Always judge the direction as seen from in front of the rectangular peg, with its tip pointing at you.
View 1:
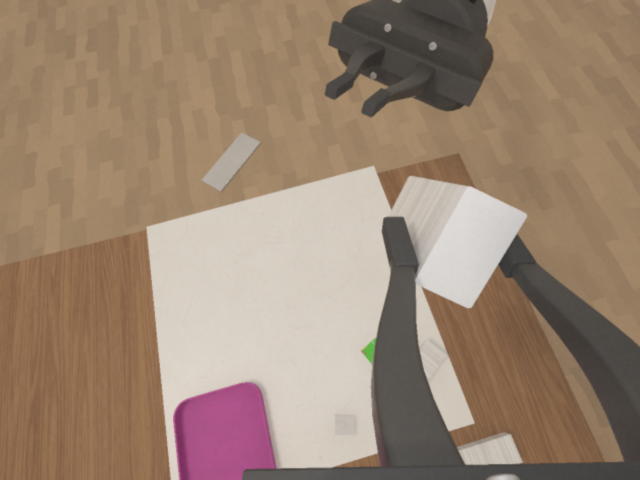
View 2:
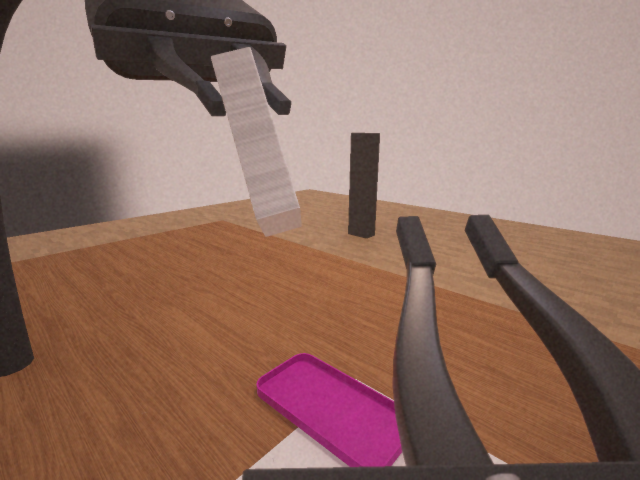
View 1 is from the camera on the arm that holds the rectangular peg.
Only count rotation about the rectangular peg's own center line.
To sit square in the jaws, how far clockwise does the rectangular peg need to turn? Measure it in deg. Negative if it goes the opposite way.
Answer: 26
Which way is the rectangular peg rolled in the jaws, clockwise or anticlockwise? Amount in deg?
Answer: 26° anticlockwise
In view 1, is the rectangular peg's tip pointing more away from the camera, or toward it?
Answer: away
